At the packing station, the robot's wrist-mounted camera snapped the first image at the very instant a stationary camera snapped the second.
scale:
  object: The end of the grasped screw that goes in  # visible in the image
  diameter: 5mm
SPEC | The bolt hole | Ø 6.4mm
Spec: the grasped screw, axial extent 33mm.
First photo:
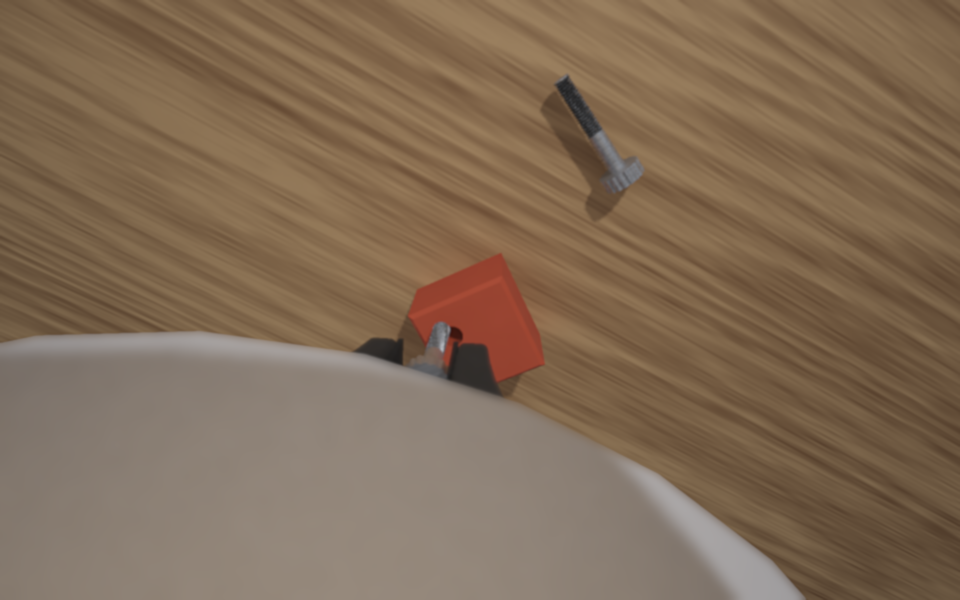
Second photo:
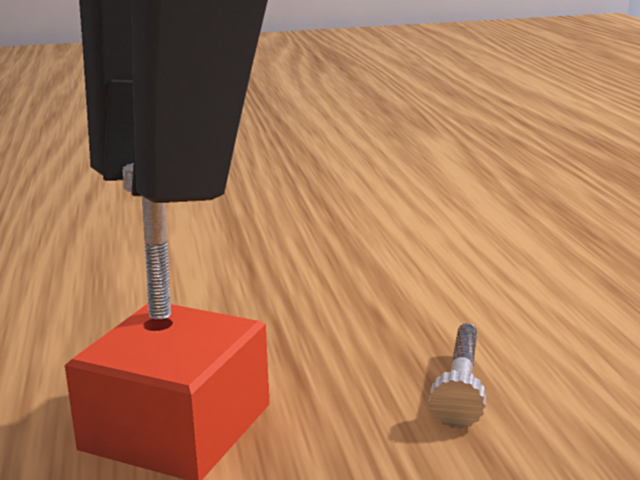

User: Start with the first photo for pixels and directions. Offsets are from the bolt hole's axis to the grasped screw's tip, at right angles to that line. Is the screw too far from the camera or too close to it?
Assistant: Too close to the camera, by 1.8 mm.

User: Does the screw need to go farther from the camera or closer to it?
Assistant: Farther from the camera, by 1.8 mm.

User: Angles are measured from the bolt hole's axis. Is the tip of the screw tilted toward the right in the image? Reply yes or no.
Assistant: yes

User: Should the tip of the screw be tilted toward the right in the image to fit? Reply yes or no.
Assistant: no

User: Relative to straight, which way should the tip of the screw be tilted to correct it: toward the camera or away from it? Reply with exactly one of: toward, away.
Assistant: toward

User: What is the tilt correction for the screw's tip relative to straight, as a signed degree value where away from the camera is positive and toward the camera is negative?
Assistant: -3°

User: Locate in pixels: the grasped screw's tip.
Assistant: [441, 329]

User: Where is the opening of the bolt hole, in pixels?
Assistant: [452, 336]

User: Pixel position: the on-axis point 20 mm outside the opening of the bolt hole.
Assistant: [446, 371]

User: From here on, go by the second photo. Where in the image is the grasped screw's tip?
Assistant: [159, 315]

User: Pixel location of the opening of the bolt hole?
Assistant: [157, 324]

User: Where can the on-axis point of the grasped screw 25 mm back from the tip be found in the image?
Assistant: [153, 206]

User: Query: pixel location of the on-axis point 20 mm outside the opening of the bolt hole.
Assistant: [149, 238]

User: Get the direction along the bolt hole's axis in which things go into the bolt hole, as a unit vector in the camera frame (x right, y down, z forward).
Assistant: [0.02, 0.93, 0.38]

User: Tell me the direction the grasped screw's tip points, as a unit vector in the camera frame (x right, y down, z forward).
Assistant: [-0.01, 0.94, 0.33]

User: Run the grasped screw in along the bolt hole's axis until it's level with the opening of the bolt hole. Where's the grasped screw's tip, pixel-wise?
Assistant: [160, 316]

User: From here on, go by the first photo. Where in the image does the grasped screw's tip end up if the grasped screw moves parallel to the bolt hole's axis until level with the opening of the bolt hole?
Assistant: [441, 328]

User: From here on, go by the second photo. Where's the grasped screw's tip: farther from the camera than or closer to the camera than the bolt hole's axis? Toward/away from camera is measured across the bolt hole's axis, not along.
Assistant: farther
